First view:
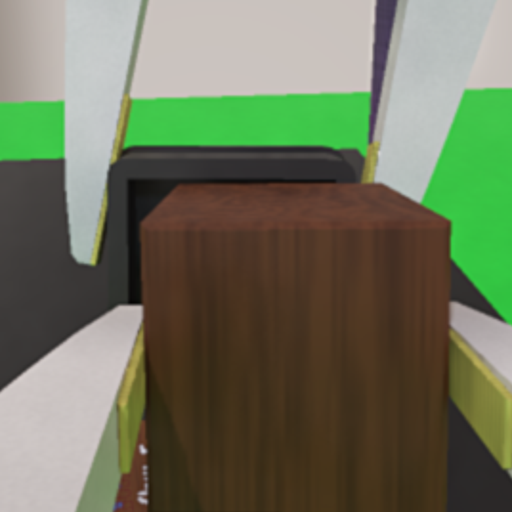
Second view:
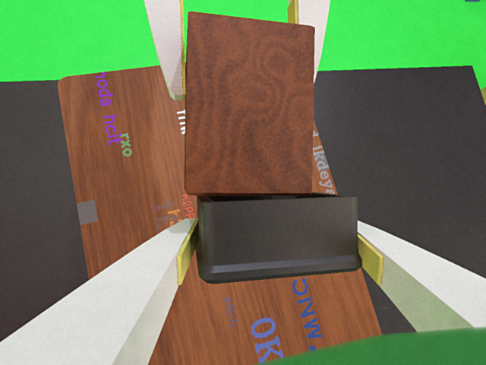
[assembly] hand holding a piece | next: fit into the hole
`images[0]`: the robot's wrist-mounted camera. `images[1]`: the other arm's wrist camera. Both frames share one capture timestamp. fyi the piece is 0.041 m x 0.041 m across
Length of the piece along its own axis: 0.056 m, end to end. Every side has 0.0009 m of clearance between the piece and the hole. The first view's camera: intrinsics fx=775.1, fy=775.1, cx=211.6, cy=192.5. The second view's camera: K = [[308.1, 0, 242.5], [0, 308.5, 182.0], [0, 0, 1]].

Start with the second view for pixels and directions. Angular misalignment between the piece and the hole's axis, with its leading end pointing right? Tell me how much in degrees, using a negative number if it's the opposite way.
-3
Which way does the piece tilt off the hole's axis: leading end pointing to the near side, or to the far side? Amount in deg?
0°
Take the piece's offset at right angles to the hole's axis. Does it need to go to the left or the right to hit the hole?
right
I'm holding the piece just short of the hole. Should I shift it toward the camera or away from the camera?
I should shift it away from the camera.
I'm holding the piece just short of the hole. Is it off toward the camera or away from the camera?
It's off toward the camera.
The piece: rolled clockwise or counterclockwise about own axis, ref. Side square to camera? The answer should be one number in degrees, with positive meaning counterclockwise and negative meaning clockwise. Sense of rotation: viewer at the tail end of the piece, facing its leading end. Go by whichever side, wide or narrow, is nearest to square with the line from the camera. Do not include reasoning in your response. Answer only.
+11
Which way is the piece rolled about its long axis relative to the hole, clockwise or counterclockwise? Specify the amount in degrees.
1° counterclockwise
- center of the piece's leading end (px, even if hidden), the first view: (279, 282)
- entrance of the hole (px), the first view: (230, 281)
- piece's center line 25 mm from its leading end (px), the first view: (285, 314)
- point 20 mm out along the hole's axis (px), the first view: (232, 306)
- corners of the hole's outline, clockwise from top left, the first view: (126, 178), (335, 179), (331, 381), (128, 379)
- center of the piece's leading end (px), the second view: (239, 192)
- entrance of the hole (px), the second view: (264, 195)
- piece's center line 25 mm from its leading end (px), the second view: (240, 126)
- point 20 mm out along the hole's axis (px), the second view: (263, 144)
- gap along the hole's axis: 1.6 mm
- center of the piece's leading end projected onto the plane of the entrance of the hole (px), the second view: (239, 196)
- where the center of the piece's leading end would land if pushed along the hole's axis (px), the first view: (279, 280)
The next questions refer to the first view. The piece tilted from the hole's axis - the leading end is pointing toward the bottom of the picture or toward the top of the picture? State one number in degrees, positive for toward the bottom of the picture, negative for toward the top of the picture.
+1
